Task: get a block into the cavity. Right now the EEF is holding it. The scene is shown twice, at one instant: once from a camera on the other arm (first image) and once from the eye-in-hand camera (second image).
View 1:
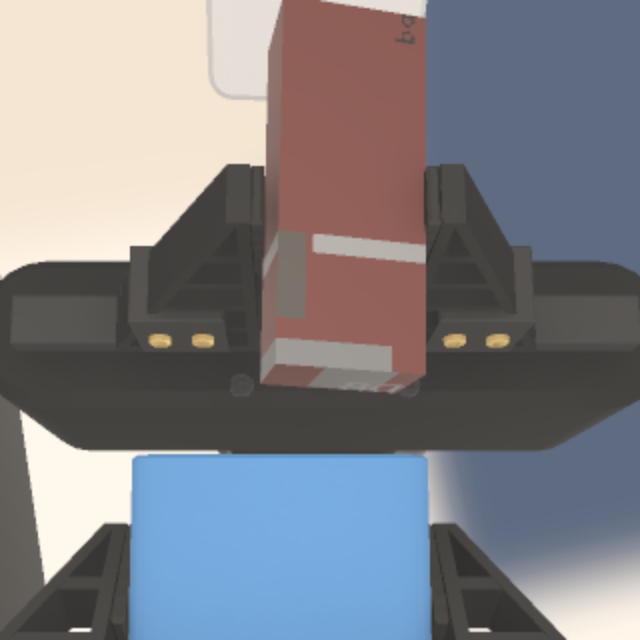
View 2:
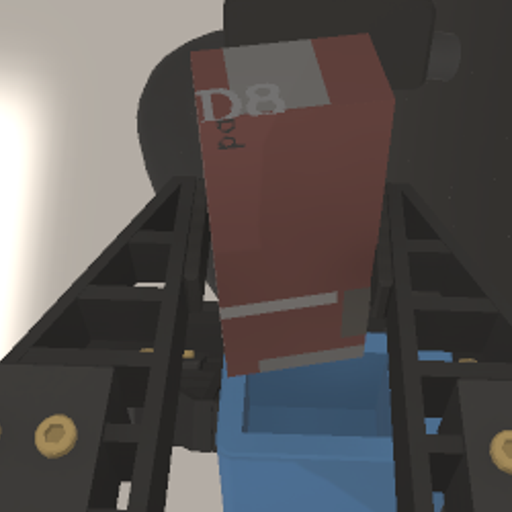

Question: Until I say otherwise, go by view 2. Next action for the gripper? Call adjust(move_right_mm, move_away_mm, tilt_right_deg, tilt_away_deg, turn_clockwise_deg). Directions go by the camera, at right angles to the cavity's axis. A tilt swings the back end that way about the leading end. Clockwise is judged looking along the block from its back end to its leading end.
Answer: adjust(5.1, -3.3, 1, 0, 11)
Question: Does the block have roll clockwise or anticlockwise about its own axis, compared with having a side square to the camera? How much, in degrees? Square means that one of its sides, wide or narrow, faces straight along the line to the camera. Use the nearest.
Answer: 10 degrees anticlockwise
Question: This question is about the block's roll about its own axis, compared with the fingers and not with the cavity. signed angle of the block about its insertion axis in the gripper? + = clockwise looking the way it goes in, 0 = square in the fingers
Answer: -11°
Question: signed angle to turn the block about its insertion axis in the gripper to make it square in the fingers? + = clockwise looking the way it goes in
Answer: +11°
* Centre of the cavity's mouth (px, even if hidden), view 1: (305, 465)
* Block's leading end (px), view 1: (340, 379)
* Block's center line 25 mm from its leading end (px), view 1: (342, 213)
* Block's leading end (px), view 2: (289, 333)
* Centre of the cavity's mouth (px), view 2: (317, 391)
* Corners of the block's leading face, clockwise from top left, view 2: (219, 310), (346, 292), (363, 356), (227, 377)
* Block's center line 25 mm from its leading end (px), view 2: (289, 234)
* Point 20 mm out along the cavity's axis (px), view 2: (323, 325)
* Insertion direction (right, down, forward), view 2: [-0.02, 0.71, 0.70]
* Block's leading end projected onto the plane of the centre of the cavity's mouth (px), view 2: (288, 371)
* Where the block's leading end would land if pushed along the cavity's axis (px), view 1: (340, 462)
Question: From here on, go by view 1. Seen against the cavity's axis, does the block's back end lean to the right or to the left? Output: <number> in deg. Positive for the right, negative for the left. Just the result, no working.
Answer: 1
